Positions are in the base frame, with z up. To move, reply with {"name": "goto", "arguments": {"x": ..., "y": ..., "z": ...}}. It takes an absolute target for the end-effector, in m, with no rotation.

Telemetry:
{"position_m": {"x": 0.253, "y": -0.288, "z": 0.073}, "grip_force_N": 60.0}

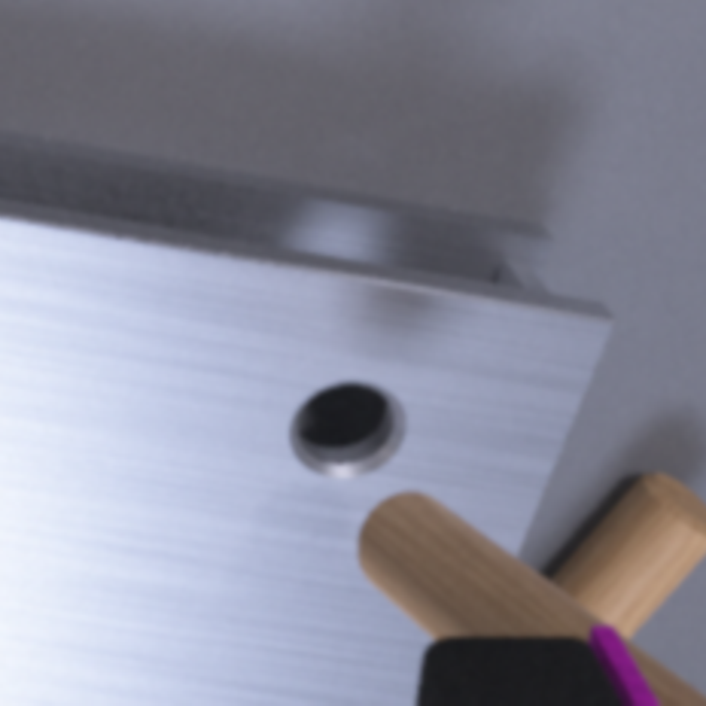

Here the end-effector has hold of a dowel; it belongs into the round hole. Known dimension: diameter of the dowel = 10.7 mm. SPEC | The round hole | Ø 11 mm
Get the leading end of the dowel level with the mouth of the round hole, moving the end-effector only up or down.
{"name": "goto", "arguments": {"x": 0.253, "y": -0.288, "z": 0.056}}
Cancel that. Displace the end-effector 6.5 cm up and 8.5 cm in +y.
{"name": "goto", "arguments": {"x": 0.253, "y": -0.203, "z": 0.138}}
